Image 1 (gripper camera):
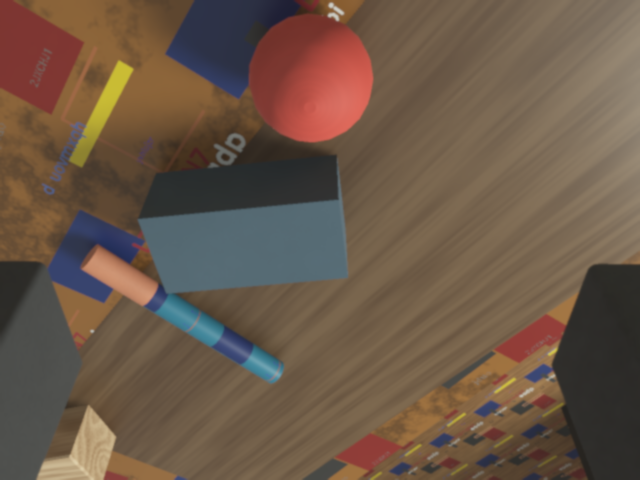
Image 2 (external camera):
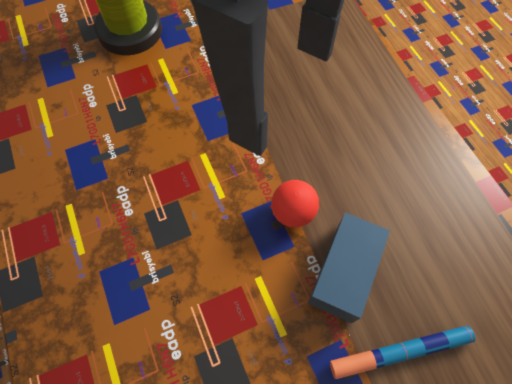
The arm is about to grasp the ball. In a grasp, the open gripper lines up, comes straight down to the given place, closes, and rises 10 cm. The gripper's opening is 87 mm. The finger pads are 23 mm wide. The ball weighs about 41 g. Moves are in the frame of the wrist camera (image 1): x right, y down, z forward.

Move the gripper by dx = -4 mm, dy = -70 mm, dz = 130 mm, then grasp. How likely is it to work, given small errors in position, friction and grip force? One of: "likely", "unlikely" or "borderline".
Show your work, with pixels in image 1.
Open fingertips: [198, 95] and [419, 96]
Their height above the table: 41 mm
Way in: clear.
The fingers overlap it by 10 mm from their tips.
They meet a corner or a slope.
That's too steep for friction to hold.
Answer: unlikely

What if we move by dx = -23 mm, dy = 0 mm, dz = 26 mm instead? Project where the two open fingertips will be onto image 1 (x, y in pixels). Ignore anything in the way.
[12, 301] and [413, 302]

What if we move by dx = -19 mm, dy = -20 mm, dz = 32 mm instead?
[44, 209] and [426, 211]

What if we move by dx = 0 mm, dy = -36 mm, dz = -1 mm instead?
[63, 108] and [570, 111]

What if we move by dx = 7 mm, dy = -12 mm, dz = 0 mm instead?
[109, 246] and [609, 248]

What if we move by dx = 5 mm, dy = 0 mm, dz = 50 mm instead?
[169, 291] and [506, 292]
